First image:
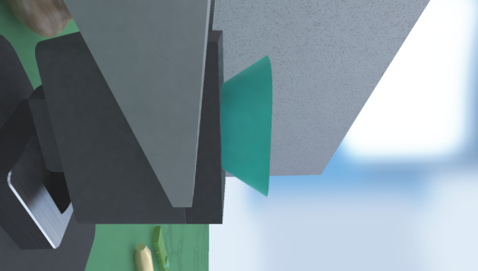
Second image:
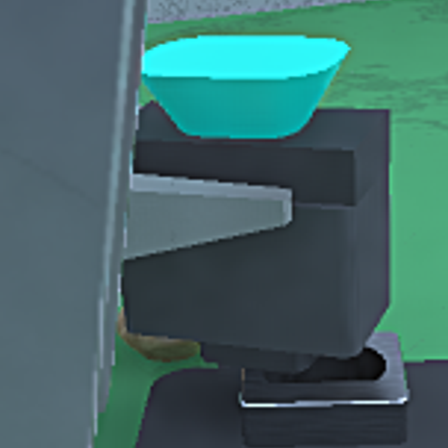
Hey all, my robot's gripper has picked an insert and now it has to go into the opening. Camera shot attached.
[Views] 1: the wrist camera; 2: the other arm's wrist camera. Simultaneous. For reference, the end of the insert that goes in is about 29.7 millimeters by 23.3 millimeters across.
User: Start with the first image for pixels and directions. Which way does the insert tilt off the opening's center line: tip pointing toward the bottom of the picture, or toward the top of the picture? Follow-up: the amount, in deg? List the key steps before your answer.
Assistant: Tip at (51, 126)
50 mm back along its center line: (202, 126)
If it were straight, that would be at (203, 124)
The difference has a component of 2.8 px toward the bottom of the picture
At about 2.99 px/mm, that's 2.8 / 2.99 = 0.9 mm
Its rear end leans asin(0.9 / 50) = 1° that way, so its tip points toward the top of the picture
So: Up, 1°
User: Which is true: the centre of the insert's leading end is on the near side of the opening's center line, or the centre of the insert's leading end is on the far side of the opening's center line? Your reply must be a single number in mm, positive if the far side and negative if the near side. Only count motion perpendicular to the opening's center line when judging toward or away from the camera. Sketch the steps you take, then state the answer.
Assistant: The first image: tip at (51, 126), opening at (58, 172)
The second image: tip at (261, 353), opening at (323, 366)
Let g be the gap along the axis, d the offset away from the first image's camera, and s the offset downward in the first image
s ≈ -15.6 mm
In the first image it looks -2.4 mm out along the axis: 0.9 g + 0.44 d + 0.03 s = -2.4
In the second image it looks -14.9 mm across the axis (right is positive): 0.7 d + 0.71 s = -14.9
Solving: g = 0.5 mm, d = -5.5 mm
So: -5.5
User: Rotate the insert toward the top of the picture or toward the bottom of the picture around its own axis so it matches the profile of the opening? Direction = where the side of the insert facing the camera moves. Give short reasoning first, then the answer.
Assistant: Across its tip, its midline runs from (41, 85) to (60, 163)
Matched to the opening, that would run from (33, 91) to (66, 156)
So it's rolled about 18° toward the top of the picture
So: Down
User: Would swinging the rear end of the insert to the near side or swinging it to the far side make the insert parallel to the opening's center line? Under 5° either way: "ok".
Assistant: ok
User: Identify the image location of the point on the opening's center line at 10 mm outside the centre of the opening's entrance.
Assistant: (87, 172)
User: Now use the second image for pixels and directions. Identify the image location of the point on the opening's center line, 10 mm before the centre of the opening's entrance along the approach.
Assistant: (322, 327)
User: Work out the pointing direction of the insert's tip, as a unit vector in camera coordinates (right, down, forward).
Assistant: [0.08, 0.84, 0.53]
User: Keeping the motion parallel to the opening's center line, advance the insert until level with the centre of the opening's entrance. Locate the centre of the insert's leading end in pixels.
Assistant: (261, 355)
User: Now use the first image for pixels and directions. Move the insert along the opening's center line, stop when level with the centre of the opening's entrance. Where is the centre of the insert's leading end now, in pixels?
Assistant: (49, 126)
